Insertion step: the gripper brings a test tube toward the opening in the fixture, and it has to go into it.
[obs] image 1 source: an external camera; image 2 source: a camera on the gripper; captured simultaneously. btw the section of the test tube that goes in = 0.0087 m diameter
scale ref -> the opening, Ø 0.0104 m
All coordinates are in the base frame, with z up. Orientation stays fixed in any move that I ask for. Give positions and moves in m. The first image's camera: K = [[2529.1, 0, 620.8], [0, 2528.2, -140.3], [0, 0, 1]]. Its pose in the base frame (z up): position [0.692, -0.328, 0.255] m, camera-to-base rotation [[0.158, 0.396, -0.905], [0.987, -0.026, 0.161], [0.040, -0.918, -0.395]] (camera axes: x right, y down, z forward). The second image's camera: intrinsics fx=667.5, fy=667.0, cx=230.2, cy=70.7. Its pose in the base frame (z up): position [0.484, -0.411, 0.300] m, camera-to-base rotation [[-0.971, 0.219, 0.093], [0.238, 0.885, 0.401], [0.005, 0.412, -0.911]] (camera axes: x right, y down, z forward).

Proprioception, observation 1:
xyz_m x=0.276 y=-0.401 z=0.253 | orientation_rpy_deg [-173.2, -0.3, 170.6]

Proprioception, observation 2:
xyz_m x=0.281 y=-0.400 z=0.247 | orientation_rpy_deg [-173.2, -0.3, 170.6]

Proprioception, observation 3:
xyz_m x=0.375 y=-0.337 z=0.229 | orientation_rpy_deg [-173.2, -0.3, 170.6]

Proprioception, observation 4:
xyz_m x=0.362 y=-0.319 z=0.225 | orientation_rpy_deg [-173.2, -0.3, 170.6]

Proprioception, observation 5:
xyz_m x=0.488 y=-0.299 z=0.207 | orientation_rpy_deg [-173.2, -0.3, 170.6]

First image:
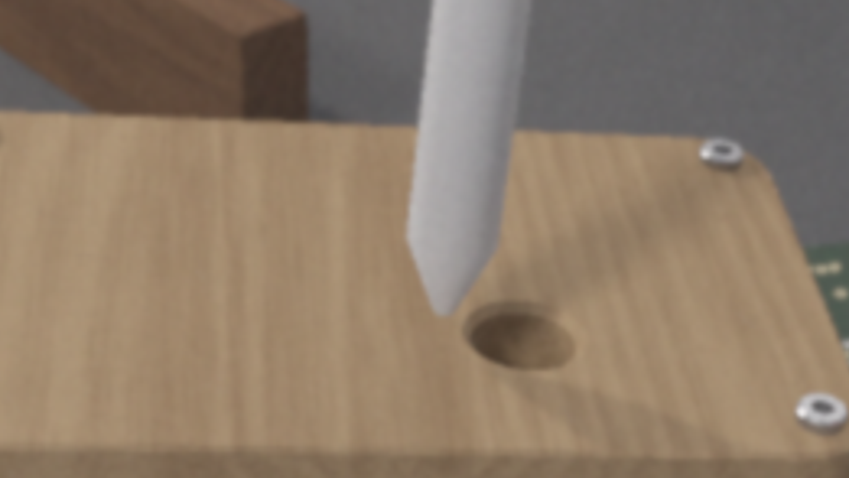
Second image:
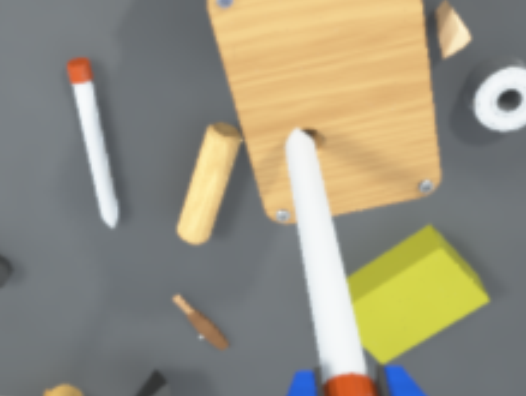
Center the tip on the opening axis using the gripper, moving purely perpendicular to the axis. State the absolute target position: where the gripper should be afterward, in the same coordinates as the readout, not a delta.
x=0.486 y=-0.291 z=0.206
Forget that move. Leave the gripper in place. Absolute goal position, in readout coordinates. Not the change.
x=0.488 y=-0.299 z=0.207
